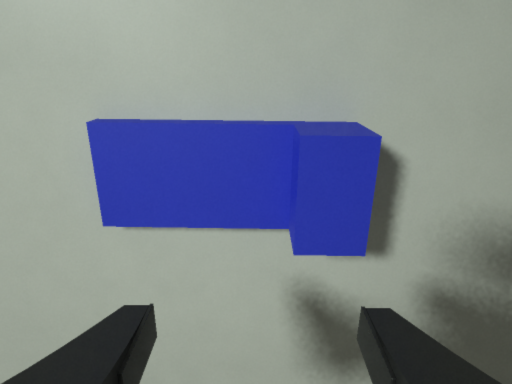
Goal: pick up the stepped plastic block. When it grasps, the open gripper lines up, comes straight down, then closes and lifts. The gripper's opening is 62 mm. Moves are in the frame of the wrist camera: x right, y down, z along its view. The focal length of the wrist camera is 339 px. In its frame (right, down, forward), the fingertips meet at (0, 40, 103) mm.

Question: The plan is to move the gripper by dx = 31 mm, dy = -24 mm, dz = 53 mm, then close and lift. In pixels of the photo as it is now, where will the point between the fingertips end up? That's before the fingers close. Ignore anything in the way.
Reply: (323, 224)

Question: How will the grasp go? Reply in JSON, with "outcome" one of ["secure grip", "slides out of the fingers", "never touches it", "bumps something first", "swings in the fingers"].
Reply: {"outcome": "secure grip"}

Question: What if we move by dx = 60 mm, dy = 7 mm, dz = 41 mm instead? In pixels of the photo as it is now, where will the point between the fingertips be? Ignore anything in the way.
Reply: (398, 301)

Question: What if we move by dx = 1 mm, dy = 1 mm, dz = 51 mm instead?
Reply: (259, 280)

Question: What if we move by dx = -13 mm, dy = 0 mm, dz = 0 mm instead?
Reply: (214, 321)

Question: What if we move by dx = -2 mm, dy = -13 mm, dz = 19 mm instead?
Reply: (250, 264)

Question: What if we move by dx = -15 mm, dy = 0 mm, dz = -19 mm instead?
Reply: (197, 349)
